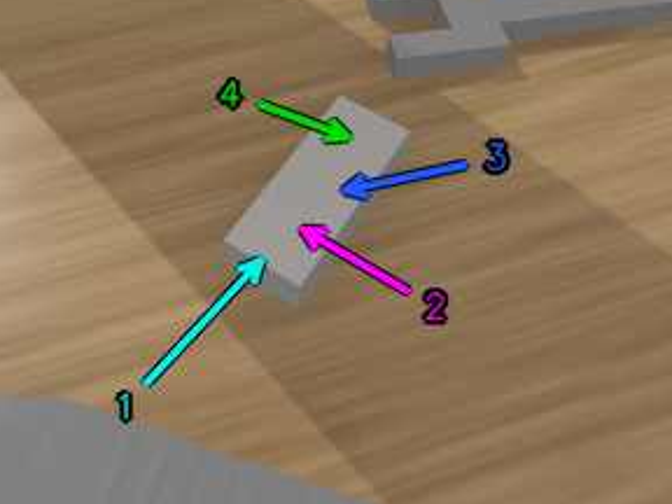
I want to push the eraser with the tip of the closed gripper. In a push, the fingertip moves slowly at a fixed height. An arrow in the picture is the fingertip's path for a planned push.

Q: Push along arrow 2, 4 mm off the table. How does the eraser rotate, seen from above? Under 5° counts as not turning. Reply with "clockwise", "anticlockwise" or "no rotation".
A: clockwise
